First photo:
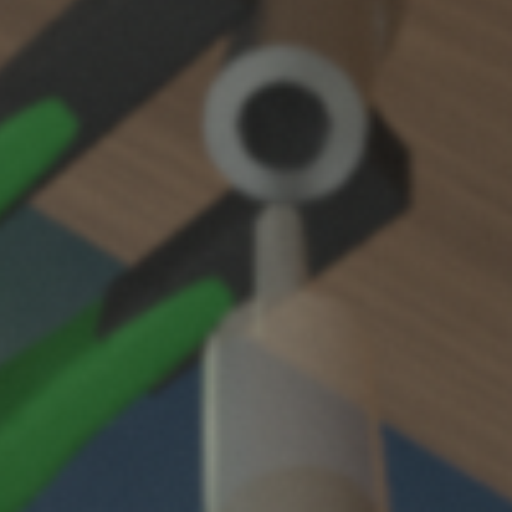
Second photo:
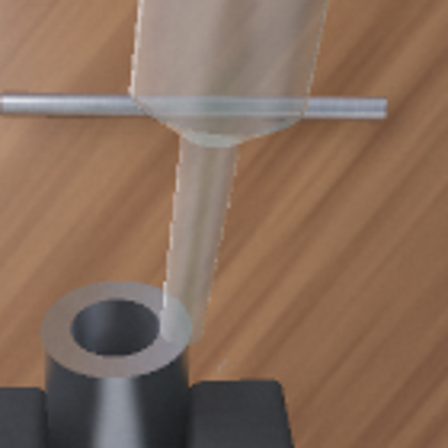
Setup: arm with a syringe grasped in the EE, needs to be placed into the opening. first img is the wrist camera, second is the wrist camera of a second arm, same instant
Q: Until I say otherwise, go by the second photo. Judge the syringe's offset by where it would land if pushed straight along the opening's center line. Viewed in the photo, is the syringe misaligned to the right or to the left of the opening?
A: Right

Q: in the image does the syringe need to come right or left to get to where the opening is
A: left

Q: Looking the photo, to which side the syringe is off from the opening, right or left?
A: Right

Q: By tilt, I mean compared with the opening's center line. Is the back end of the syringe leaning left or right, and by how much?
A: Right, 6°

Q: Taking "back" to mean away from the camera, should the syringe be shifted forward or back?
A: back

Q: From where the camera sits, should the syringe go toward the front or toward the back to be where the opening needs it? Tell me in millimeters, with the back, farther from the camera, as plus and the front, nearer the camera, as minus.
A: +4.4 mm

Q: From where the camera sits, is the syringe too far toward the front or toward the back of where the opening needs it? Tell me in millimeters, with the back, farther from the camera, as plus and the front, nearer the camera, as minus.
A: -4.4 mm

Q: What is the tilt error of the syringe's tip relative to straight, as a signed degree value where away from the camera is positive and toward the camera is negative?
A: -6°

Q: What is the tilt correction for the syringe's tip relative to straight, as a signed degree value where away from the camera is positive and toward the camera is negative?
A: +6°

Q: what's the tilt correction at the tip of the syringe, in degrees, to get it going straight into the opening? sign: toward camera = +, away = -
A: -6°
